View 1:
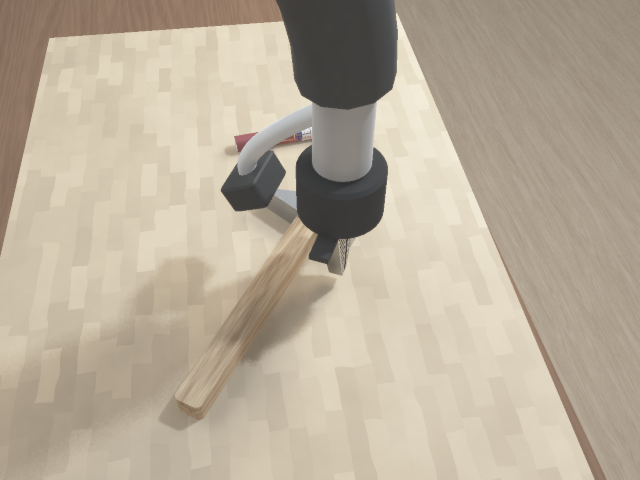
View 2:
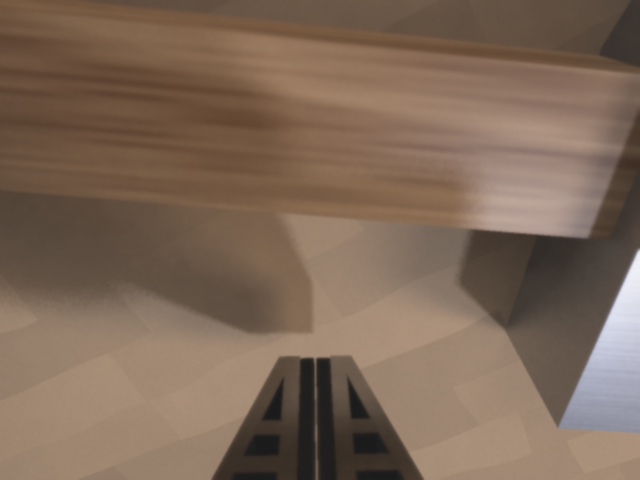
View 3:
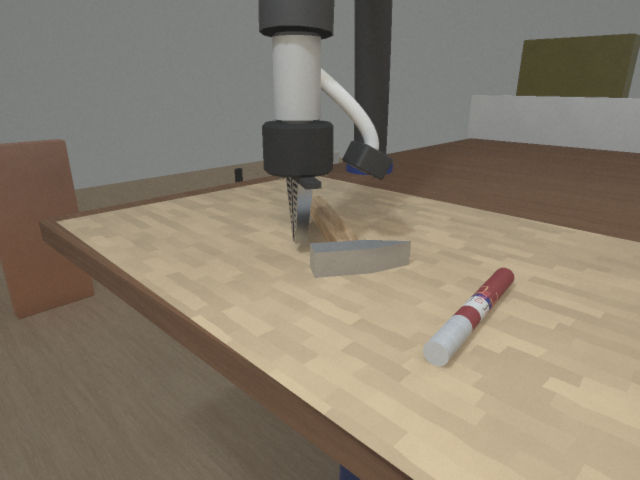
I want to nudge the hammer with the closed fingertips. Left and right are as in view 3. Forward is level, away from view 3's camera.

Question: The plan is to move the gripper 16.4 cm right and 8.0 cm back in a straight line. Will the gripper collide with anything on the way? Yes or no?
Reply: Yes
